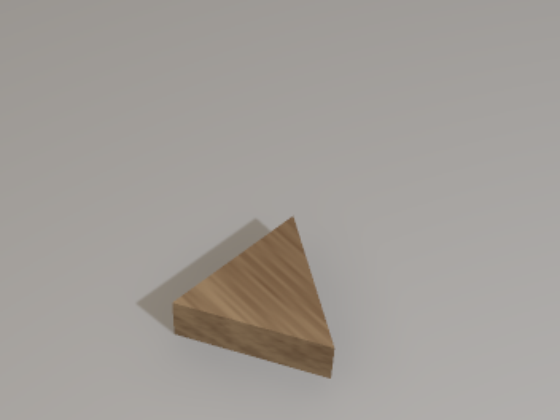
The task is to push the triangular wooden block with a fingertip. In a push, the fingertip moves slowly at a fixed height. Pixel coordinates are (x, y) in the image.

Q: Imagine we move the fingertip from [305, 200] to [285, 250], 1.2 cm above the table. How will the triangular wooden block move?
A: It slides along with almost no turn.
